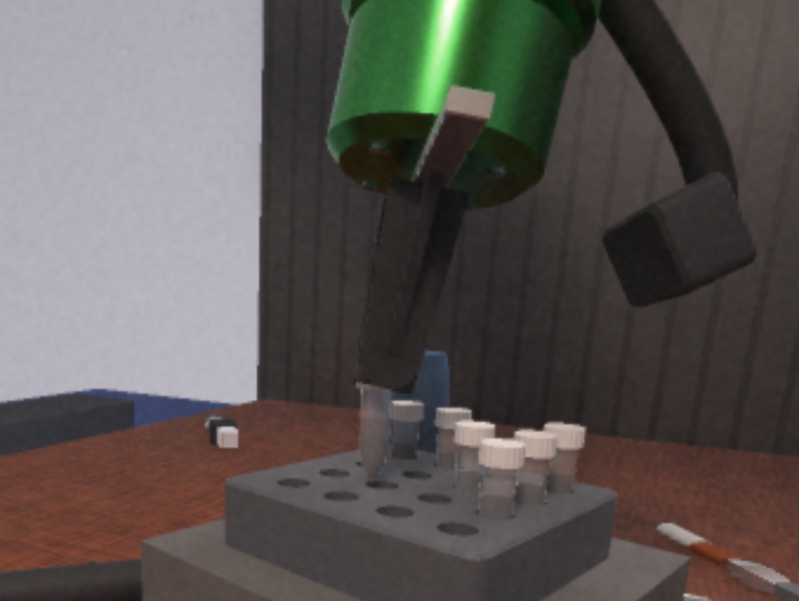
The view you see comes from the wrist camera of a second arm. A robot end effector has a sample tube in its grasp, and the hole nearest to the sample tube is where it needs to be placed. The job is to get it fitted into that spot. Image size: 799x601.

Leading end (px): [371, 481]
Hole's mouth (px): [381, 485]
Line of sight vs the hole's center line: 75.0 degrees
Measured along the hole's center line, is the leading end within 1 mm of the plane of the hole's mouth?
Yes
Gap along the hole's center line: 0 mm
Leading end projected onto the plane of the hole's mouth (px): [371, 481]
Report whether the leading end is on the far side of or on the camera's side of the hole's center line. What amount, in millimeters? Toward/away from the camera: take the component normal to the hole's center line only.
Hard to tell from this view: somewhere between 7 mm to the camera's side and 6 mm to the far side. I'd look again from closer, or from another side.
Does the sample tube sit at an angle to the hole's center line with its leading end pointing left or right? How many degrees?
0.2 degrees right
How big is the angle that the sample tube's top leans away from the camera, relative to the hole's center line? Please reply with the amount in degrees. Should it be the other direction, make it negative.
0.3
